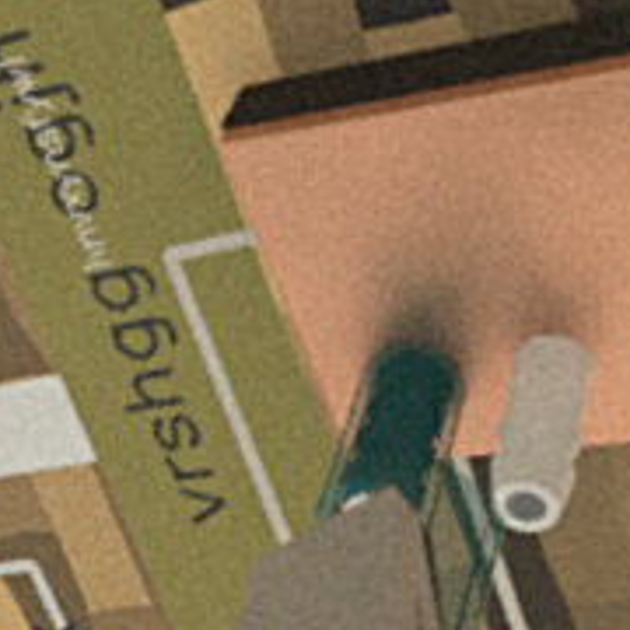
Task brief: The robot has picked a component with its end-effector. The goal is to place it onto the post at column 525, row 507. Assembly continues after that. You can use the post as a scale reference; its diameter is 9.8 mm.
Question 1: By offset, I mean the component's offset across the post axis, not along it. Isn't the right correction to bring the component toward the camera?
No

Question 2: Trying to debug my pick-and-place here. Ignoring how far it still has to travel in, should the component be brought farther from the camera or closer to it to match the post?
Farther

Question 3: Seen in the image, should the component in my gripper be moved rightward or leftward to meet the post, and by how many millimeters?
Rightward, 8.8 mm
